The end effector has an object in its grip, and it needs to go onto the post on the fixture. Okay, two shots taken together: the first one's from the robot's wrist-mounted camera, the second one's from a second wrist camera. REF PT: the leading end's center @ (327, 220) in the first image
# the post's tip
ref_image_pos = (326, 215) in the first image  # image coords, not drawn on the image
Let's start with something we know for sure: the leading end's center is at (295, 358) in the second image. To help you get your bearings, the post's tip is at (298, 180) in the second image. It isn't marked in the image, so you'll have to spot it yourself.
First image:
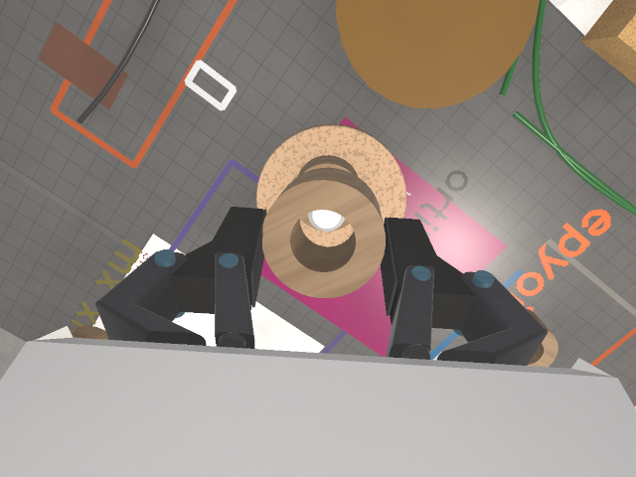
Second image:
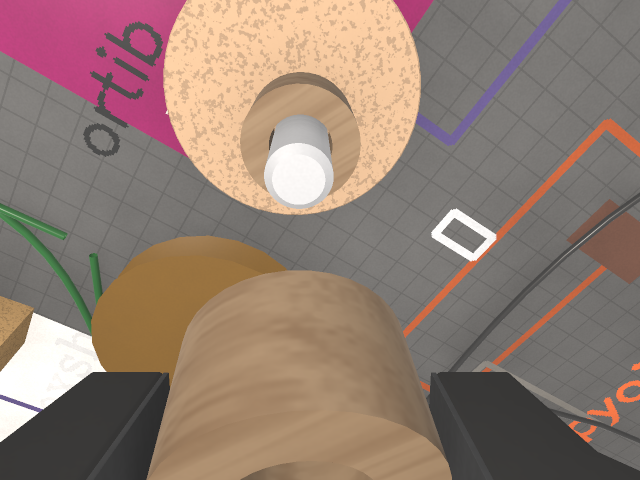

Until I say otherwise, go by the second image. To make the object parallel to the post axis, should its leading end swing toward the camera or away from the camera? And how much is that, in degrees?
3° away
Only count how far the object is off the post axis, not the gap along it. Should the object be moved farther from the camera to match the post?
No
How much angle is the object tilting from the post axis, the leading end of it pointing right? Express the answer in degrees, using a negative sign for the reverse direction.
-4
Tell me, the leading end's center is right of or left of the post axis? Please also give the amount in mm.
0.9 mm right
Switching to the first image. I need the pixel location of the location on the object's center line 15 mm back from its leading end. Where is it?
(324, 234)
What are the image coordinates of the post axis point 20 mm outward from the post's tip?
(326, 231)
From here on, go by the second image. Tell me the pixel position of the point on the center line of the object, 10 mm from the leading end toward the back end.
(297, 414)
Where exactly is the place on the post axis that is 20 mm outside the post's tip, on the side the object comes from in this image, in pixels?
(296, 219)
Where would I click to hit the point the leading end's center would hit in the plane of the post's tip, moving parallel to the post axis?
(300, 228)
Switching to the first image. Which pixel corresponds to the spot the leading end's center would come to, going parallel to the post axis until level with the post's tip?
(328, 186)
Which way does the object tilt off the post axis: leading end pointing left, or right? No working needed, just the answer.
right
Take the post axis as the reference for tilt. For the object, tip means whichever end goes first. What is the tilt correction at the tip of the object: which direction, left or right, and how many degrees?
Left, 3°
